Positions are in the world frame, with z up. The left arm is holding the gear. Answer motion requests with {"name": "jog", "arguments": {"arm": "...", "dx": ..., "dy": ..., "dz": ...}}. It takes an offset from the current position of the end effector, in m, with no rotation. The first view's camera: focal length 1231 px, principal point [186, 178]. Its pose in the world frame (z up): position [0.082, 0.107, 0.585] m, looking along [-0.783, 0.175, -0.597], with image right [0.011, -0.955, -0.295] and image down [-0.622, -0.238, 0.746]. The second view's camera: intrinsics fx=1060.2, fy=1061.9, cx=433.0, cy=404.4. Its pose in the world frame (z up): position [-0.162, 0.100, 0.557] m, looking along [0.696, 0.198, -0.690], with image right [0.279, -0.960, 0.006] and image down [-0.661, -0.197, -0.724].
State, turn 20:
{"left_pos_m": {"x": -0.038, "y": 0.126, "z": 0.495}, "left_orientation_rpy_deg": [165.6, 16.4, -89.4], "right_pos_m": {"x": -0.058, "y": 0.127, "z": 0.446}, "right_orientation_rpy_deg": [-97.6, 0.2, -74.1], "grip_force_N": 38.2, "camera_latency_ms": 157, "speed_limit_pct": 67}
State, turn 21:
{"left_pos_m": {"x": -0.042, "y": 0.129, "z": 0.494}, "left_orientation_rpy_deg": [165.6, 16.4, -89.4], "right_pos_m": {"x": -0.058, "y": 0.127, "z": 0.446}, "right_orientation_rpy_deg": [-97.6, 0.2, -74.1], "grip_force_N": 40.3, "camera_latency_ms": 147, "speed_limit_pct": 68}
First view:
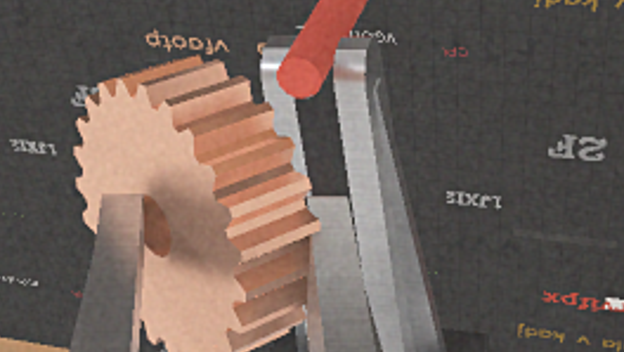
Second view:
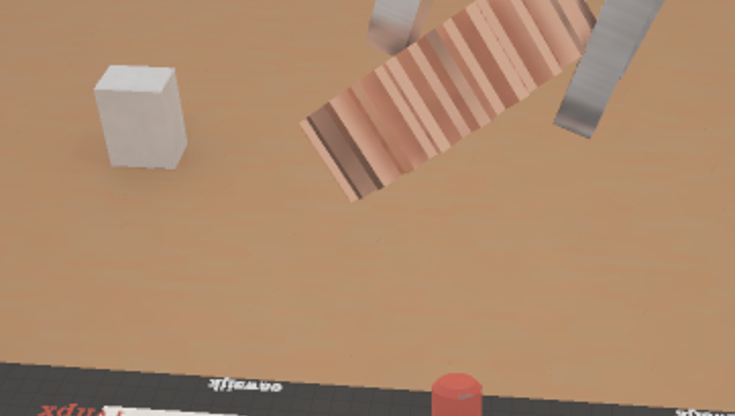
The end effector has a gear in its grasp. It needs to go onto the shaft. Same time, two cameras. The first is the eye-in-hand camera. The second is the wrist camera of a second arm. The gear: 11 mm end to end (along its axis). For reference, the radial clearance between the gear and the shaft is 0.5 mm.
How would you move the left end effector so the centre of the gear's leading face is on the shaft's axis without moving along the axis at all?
{"name": "jog", "arguments": {"arm": "left", "dx": -0.003, "dy": 0.001, "dz": 0.001}}
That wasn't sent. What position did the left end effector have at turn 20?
{"x": -0.038, "y": 0.126, "z": 0.495}
